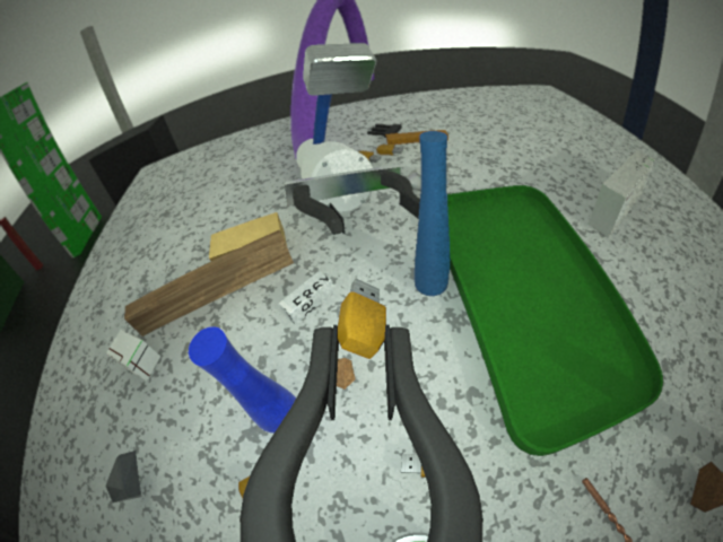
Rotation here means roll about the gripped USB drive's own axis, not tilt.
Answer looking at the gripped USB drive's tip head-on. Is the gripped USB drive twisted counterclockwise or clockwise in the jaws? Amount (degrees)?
28° counterclockwise
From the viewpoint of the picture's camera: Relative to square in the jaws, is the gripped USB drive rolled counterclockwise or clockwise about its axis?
clockwise
